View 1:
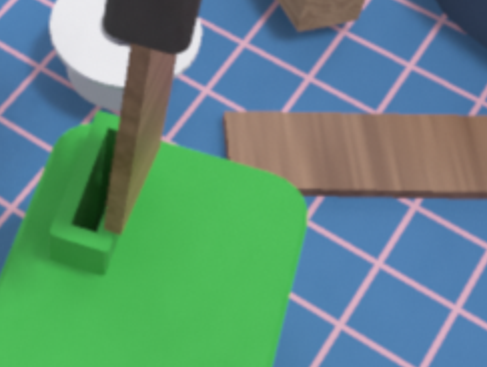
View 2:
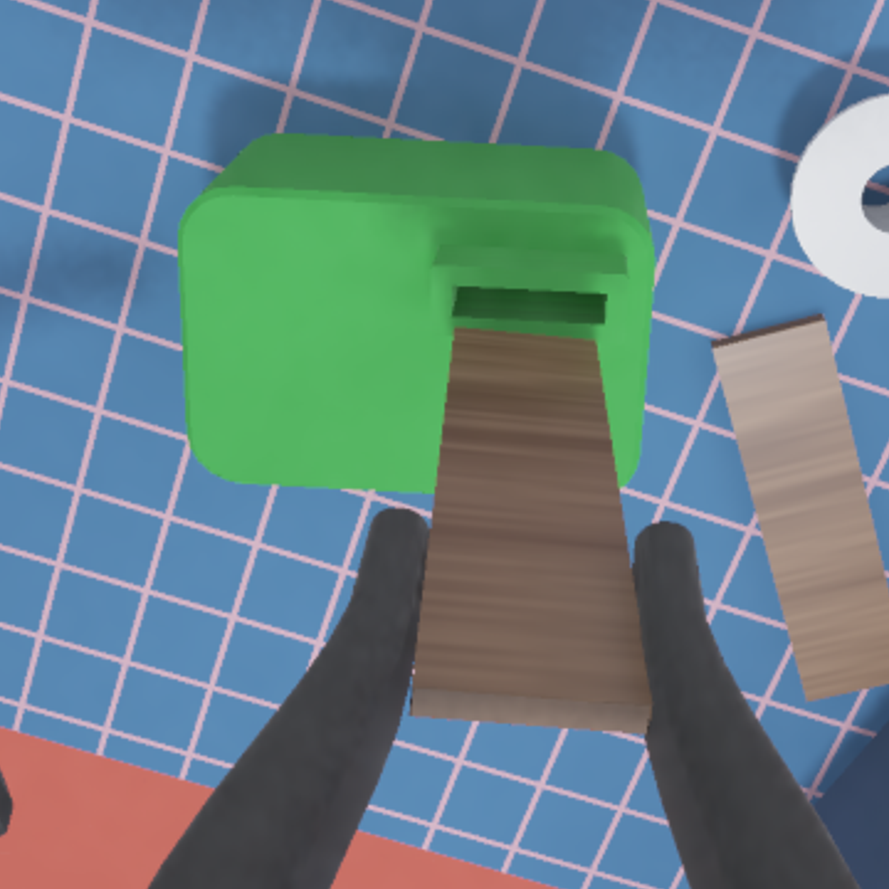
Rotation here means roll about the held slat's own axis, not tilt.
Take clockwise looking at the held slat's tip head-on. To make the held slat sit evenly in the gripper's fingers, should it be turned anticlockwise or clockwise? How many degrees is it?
Clockwise, 4°
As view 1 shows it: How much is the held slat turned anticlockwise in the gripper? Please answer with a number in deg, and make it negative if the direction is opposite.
-4
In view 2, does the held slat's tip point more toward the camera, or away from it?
Away
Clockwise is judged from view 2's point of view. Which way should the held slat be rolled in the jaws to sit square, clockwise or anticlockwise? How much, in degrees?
Anticlockwise, 4°
